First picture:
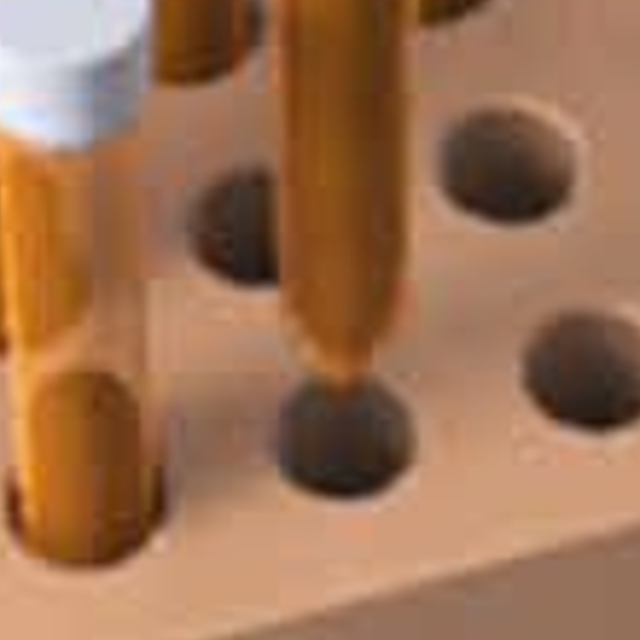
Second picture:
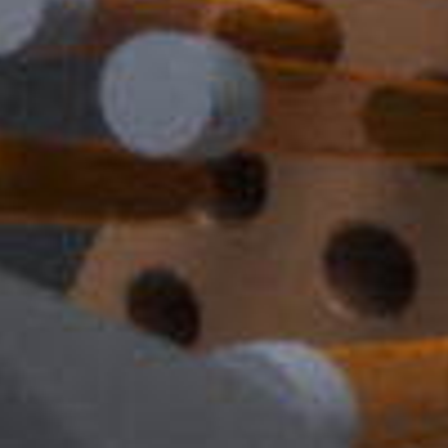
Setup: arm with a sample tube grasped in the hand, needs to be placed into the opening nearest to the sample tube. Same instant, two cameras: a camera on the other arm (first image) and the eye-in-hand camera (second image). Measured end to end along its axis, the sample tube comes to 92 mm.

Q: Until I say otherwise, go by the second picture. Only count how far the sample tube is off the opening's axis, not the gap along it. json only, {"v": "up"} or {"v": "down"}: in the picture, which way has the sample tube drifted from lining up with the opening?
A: {"v": "down"}

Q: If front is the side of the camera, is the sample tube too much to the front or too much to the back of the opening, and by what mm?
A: Too much to the front, 0.8 mm.

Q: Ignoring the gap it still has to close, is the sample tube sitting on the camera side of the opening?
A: Yes

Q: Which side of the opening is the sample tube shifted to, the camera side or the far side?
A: The camera side, 0.8 mm.
